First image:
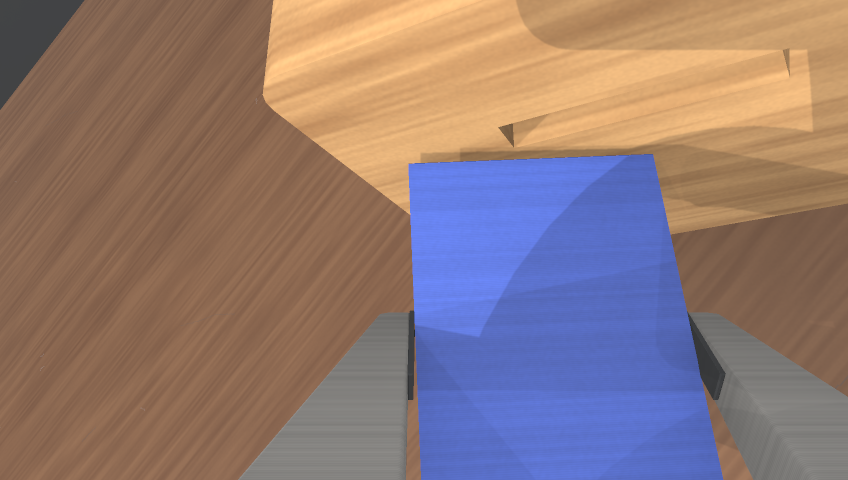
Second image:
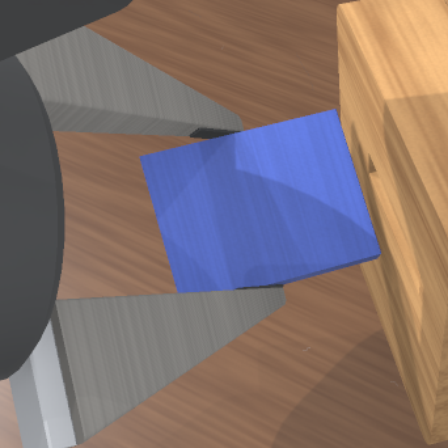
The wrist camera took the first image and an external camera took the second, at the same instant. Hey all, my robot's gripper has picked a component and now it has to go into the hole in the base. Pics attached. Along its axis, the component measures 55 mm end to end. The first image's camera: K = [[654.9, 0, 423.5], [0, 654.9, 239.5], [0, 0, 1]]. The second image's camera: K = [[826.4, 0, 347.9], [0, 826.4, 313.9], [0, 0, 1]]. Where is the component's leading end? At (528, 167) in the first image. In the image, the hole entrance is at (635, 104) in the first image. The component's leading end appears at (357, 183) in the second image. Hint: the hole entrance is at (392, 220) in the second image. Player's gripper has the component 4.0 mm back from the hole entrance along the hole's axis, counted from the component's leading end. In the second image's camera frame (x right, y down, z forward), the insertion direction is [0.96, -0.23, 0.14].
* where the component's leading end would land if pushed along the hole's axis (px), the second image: (371, 180)
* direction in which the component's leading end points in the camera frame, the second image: [0.95, -0.27, 0.16]
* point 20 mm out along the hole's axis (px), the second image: (318, 237)
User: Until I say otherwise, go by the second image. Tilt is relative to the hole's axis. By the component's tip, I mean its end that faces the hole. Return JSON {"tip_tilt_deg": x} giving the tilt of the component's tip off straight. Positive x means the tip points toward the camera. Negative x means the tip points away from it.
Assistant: {"tip_tilt_deg": -1.8}
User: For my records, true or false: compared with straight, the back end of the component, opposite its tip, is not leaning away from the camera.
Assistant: True
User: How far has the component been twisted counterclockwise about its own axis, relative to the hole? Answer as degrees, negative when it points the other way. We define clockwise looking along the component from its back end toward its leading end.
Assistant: -27.8
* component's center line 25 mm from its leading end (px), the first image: (545, 301)
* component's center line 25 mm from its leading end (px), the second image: (270, 206)
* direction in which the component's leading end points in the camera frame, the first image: [-0.04, -0.91, 0.40]
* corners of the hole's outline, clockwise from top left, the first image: (497, 127), (789, 48), (789, 78), (514, 148)
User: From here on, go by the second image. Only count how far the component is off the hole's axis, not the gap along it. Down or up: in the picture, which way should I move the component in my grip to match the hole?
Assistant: down
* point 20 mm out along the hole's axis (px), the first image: (651, 217)
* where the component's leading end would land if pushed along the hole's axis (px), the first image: (526, 147)
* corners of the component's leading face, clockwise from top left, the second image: (336, 108), (381, 253), (378, 258), (333, 117)
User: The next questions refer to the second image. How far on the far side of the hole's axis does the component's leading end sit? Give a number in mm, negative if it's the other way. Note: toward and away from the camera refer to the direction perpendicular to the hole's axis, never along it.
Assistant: 17
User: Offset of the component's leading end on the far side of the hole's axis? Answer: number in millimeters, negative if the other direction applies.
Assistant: 17
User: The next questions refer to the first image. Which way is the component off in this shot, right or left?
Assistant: It's off to the left.
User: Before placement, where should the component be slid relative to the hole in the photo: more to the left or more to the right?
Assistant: It should be slid more to the right.
